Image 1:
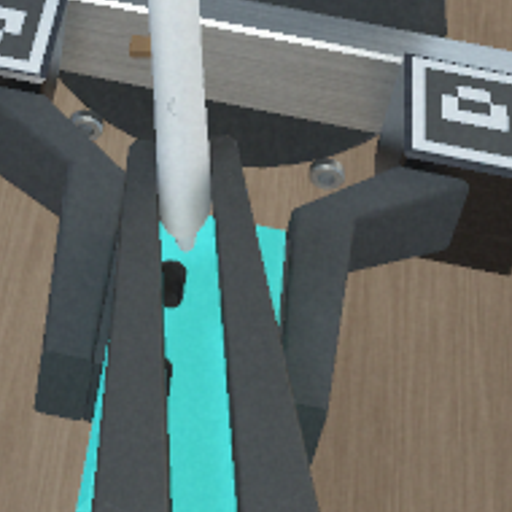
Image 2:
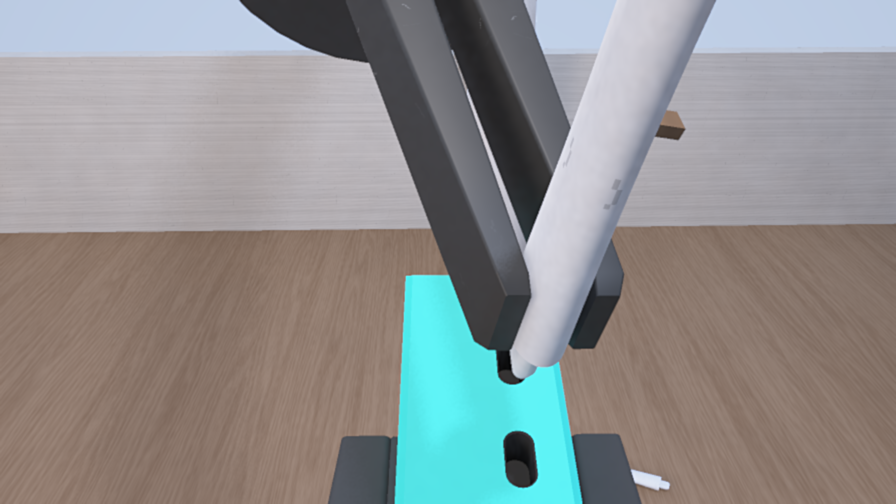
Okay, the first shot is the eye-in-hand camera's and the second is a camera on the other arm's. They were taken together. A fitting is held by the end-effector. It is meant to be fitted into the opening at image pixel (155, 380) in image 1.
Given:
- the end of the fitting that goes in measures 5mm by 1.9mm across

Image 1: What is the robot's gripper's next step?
Tilt the fitting's back end 11° to the right, pivoting on its tip. Shift the fitting 8.9 mm toward the viewer. Then slide it straight in.

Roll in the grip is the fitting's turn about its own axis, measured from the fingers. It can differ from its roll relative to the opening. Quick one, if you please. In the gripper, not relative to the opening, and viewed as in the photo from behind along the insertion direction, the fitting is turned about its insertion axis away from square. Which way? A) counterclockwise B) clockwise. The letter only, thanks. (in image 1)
B

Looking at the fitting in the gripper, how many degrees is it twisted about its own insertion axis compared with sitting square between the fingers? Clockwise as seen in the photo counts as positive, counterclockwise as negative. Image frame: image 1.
9°

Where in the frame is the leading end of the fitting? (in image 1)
(187, 235)

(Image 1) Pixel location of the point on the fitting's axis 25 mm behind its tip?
(176, 42)

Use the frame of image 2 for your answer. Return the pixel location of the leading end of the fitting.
(519, 360)

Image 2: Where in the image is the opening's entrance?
(510, 361)

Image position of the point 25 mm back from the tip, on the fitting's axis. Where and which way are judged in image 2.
(621, 105)

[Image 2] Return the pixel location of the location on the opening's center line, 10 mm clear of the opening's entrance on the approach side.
(516, 293)

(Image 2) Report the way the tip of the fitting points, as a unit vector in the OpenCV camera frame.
[-0.19, 0.73, 0.66]

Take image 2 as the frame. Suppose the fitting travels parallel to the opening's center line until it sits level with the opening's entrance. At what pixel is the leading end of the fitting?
(512, 433)

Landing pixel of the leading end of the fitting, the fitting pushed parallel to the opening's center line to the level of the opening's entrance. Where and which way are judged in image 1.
(172, 306)
